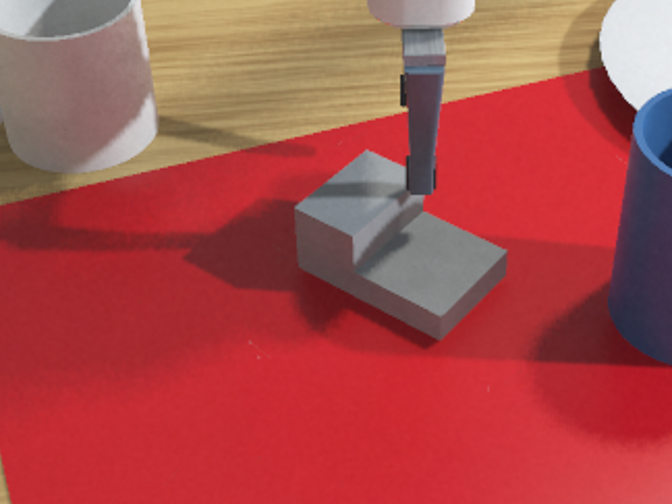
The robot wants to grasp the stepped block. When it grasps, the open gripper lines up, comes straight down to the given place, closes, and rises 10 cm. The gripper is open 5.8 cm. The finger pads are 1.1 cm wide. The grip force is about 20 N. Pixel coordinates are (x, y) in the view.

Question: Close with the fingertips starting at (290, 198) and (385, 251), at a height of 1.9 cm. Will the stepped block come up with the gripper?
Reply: Yes.
